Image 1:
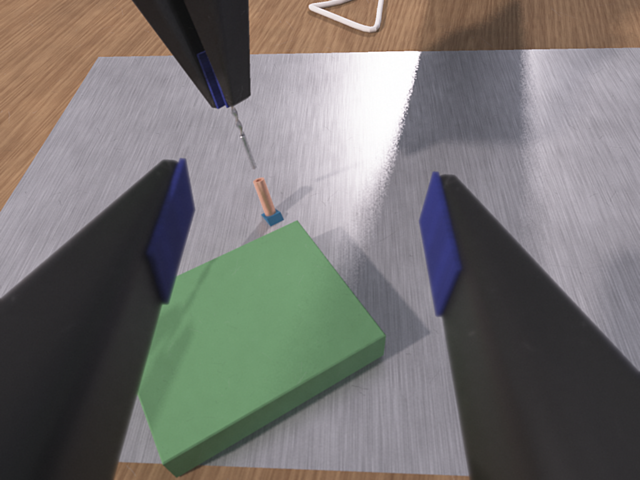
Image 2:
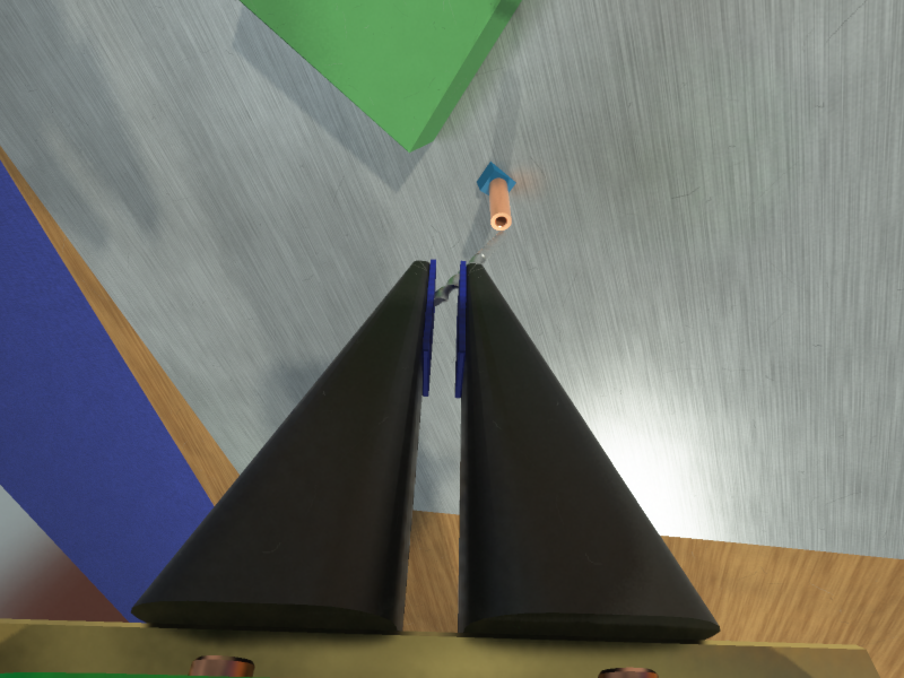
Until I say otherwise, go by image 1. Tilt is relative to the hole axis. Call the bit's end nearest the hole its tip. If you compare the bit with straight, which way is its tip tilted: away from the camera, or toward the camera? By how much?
Away from the camera, 27 degrees
